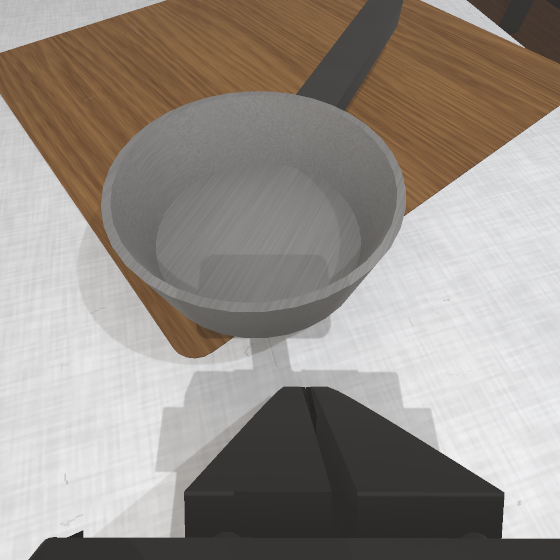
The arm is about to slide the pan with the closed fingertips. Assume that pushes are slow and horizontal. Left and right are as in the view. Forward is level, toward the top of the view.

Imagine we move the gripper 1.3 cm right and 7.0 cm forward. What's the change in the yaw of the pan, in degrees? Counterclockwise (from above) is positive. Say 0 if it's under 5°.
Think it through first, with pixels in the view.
The push goes from (305, 403) to (327, 251).
In the view, it goes mostly up.
The center of mass is at (270, 199). Projected to the push's height, it's at (270, 214).
The push's line passes right of the center of mass.
Pushing up, right of the center of mass, turns it counterclockwise.
Answer: 16

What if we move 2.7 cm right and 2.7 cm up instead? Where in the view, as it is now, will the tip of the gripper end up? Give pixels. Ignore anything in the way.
(397, 383)
